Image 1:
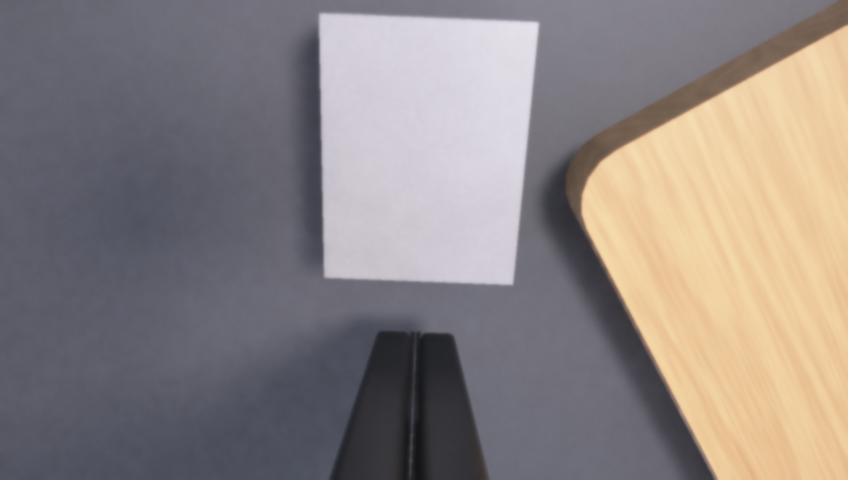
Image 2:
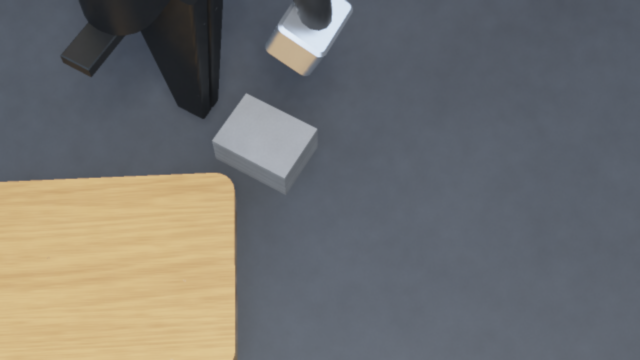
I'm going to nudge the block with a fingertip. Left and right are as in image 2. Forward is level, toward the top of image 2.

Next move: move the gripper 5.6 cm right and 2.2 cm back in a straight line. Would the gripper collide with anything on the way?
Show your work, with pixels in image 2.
Path of the gripper's tip: (198, 104) to (302, 139)
Height above the table: 1.5 cm to 1.5 cm
After 1.2 cm, a finger hits the block at (225, 122).
Answer: Yes
